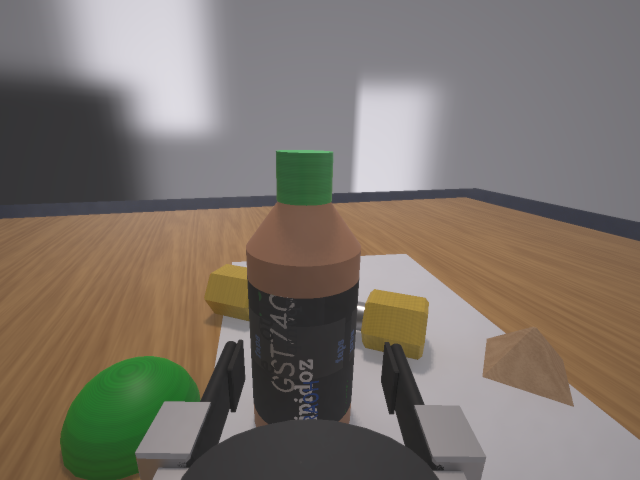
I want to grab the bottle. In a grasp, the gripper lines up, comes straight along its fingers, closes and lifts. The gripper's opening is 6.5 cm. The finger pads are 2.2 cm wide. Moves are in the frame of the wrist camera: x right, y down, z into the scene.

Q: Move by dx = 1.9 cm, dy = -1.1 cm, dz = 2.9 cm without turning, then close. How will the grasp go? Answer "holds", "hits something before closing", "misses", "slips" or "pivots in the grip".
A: hits something before closing

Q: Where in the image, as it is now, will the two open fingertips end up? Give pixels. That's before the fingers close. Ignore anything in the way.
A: (290, 320) and (405, 322)
